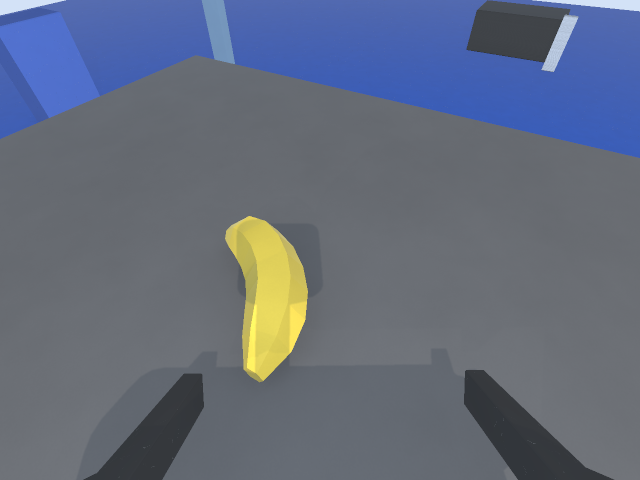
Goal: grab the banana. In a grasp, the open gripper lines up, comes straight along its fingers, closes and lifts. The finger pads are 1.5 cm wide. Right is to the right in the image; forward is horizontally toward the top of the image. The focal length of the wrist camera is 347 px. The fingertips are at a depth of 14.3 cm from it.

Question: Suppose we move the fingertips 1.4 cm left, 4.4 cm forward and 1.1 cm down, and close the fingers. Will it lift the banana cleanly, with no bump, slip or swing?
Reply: Yes

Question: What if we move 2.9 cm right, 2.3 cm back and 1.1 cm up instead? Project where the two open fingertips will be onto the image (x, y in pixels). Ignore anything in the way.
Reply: (262, 445) and (576, 441)

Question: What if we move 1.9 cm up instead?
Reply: (189, 371) and (479, 367)

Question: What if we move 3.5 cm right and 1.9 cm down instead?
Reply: (290, 406) and (530, 403)

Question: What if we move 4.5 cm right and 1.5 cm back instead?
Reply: (310, 430) and (593, 427)
